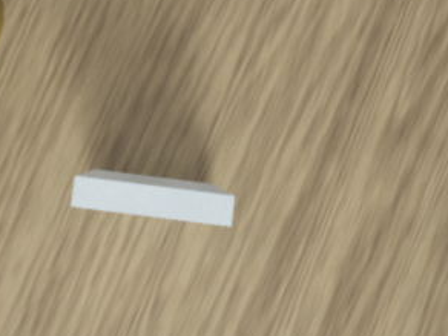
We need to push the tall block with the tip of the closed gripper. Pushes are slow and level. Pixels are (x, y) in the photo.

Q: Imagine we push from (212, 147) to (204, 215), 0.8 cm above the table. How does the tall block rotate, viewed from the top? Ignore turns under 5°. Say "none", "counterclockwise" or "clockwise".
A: clockwise
